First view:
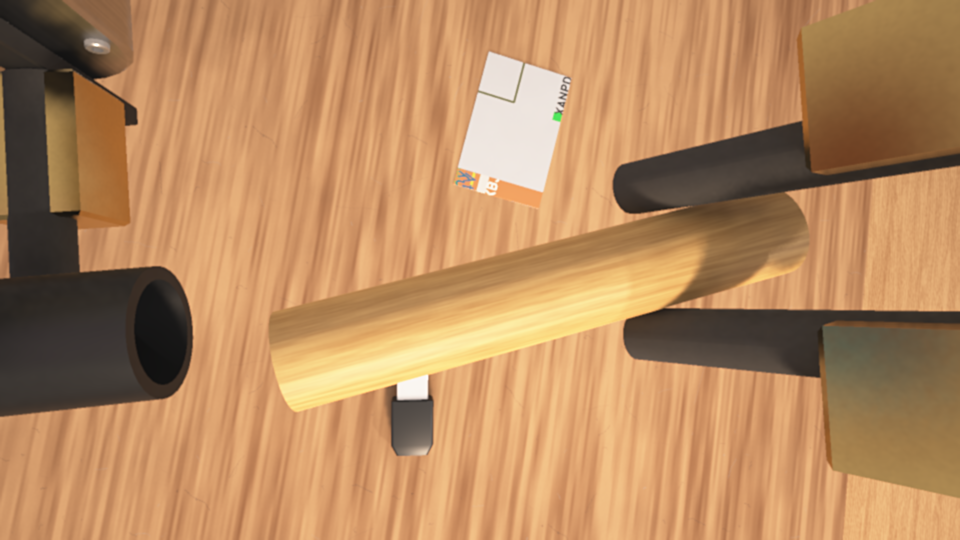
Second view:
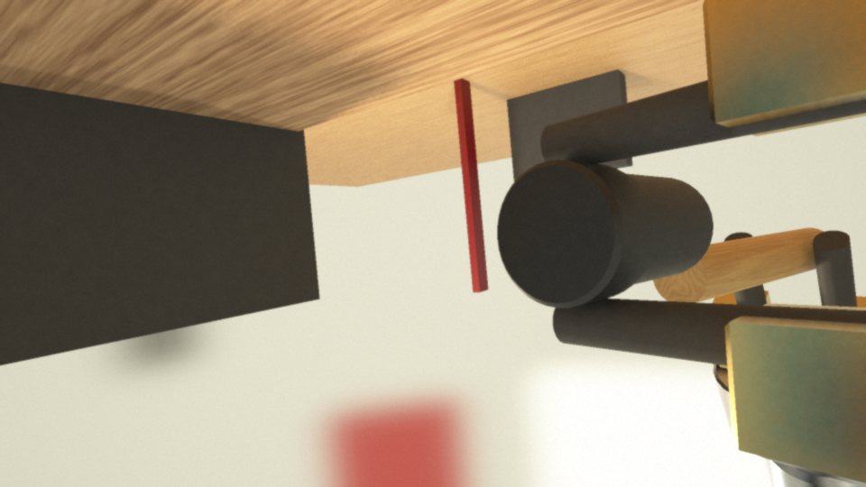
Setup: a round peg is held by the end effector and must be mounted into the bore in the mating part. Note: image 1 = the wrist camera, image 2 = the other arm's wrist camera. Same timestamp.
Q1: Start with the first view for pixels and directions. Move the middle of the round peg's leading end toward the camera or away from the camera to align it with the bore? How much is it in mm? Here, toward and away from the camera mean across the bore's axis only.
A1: 16.4 mm away
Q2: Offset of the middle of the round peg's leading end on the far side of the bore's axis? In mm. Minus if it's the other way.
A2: -16.4
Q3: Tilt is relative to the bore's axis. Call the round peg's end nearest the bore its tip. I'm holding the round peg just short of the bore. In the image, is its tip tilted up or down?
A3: Down
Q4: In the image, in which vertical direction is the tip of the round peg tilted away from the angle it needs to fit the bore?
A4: Down
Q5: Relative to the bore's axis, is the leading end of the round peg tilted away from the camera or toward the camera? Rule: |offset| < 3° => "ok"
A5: ok
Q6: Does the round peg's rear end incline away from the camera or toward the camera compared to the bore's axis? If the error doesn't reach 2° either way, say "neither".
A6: neither
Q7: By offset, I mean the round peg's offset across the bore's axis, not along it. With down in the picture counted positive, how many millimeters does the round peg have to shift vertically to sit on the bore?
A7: -7.8 mm
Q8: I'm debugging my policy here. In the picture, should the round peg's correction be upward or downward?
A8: Upward
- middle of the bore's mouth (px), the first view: (163, 331)
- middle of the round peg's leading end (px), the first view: (286, 360)
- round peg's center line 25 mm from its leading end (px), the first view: (423, 324)
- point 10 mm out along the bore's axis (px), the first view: (214, 326)
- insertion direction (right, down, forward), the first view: [-0.99, 0.09, -0.12]
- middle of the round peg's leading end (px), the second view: (678, 277)
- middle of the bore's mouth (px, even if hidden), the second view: (658, 227)
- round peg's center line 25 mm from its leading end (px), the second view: (719, 268)
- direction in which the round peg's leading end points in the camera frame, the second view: [-0.85, 0.09, -0.52]
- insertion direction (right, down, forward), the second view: [-0.76, 0.05, -0.65]
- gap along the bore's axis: 28.1 mm
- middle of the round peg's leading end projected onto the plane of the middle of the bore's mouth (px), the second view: (637, 287)
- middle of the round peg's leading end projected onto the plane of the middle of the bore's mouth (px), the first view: (117, 378)
